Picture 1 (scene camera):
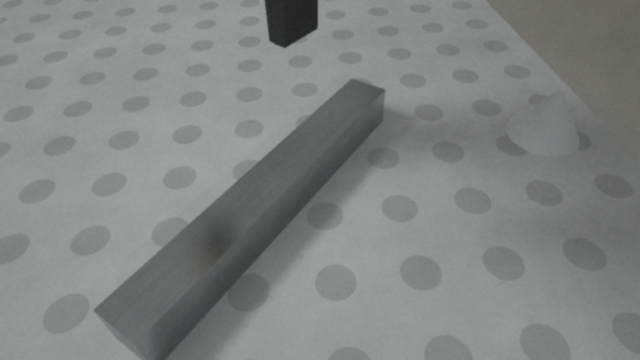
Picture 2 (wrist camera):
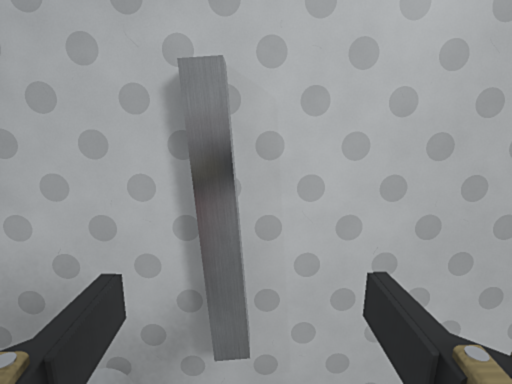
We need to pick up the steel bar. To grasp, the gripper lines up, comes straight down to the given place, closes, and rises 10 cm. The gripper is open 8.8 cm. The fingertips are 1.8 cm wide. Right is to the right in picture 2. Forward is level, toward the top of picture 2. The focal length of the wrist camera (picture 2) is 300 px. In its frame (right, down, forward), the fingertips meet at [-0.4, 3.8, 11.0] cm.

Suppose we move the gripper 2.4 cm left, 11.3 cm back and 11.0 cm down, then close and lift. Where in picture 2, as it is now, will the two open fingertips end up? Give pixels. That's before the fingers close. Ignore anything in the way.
[162, 343] and [272, 342]

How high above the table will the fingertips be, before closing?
0.9 cm

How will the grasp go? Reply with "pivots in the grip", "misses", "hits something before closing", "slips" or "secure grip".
pivots in the grip

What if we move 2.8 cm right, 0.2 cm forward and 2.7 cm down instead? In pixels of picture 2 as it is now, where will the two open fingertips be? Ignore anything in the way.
[209, 256] and [401, 256]

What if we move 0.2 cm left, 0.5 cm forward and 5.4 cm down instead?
[159, 230] and [322, 230]

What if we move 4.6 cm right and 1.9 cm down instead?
[250, 269] and [452, 268]
